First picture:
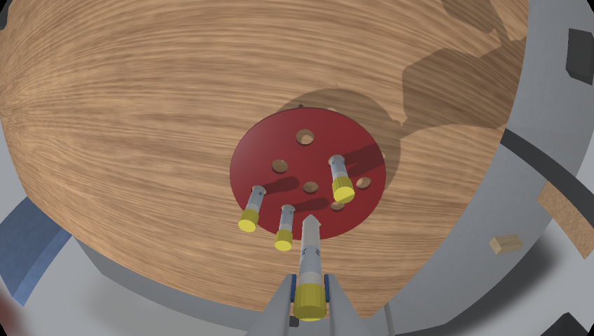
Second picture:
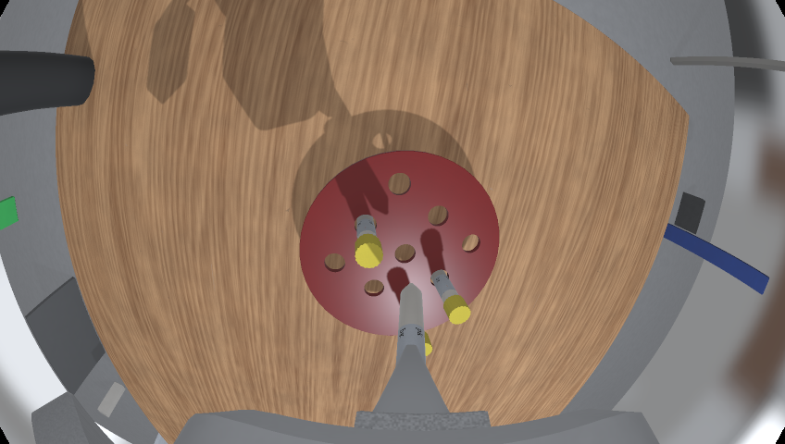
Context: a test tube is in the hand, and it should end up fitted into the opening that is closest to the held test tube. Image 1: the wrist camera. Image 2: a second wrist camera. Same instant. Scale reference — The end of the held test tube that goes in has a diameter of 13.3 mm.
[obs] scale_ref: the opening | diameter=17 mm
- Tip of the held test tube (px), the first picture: [310, 216]
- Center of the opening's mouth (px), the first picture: [310, 188]
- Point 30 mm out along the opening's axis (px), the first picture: [310, 206]
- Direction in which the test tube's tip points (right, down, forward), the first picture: [0.06, -0.32, 0.94]
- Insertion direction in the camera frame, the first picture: [0.06, -0.50, 0.87]
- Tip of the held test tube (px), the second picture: [411, 284]
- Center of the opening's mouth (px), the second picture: [405, 253]
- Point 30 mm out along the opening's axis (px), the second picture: [412, 272]
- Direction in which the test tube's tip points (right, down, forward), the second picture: [0.06, -0.32, 0.94]
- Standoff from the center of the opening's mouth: 47.2 mm
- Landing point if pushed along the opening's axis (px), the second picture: [400, 253]
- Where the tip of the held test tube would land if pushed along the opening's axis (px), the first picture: [310, 185]
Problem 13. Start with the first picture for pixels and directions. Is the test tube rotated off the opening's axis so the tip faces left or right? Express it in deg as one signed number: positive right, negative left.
-0.2
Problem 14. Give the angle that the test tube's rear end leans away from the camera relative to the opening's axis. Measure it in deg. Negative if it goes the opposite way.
-10.8
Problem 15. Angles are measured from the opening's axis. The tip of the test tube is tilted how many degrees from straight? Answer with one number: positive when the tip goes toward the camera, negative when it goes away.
-10.8°
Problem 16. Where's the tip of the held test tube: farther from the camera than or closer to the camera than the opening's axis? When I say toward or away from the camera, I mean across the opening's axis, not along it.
Closer
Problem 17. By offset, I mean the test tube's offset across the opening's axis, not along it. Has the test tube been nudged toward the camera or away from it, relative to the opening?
Toward it
